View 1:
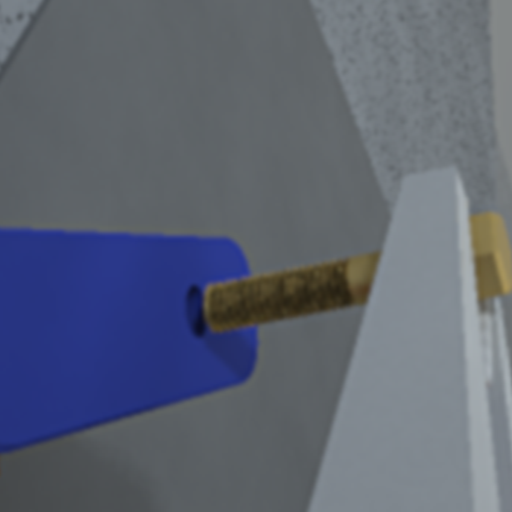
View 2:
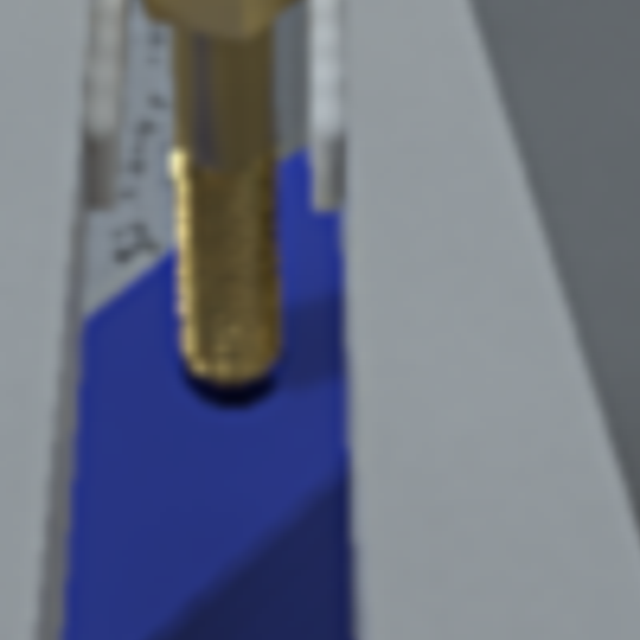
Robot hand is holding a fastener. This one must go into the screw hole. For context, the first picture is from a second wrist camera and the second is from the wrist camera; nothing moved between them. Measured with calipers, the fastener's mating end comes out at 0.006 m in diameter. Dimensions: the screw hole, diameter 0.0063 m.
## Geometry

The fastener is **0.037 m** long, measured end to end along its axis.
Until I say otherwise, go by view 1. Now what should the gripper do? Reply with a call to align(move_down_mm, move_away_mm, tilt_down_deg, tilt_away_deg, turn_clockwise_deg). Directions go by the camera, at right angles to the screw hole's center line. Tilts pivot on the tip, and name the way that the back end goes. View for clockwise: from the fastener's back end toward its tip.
align(0.0, 0.1, 0, 0, 0)
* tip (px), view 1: (212, 308)
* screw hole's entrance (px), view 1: (196, 311)
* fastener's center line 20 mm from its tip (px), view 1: (371, 278)
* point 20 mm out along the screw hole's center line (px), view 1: (354, 282)
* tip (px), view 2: (232, 342)
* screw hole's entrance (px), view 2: (233, 364)
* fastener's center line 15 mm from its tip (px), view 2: (226, 169)
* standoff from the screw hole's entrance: 2.1 mm
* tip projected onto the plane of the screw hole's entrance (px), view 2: (232, 365)
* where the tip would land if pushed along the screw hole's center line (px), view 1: (196, 311)
